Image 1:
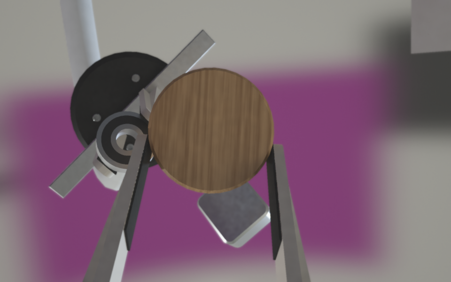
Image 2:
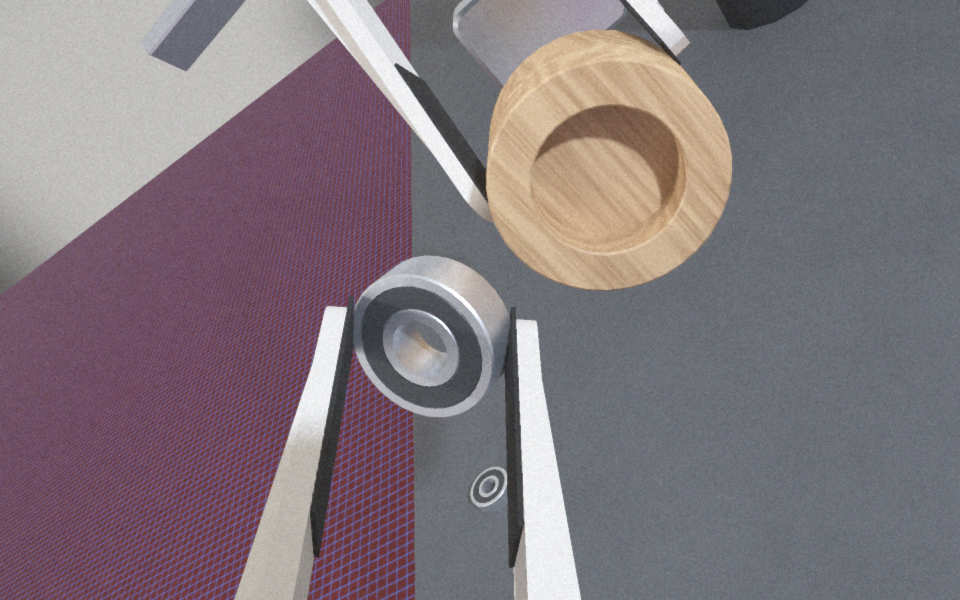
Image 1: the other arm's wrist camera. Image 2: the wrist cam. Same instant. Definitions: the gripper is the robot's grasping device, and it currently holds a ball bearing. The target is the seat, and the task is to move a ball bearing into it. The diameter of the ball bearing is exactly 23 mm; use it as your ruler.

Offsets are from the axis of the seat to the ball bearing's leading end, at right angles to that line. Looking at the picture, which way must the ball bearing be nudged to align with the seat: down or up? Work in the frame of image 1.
Up

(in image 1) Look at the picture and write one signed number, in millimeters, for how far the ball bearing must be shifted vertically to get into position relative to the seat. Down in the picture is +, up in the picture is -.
-2.1 mm

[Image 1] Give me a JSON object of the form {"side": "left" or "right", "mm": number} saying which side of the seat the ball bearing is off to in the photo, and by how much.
{"side": "left", "mm": 31.0}

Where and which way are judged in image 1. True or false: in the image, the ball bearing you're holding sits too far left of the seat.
True

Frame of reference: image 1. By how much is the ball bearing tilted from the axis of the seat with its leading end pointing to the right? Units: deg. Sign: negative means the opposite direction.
15

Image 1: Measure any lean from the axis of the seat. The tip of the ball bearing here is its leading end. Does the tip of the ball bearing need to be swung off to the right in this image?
No.

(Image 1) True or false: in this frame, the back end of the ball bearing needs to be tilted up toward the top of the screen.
True

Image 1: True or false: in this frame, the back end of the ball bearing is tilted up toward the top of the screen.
False
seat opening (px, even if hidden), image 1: (209, 133)
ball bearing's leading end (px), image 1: (127, 139)
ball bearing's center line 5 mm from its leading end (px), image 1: (126, 143)
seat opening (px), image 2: (608, 183)
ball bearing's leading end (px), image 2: (442, 327)
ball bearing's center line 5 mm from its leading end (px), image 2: (427, 341)
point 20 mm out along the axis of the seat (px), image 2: (623, 235)
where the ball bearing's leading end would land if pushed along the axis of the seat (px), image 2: (448, 289)
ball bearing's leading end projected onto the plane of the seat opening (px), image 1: (121, 138)
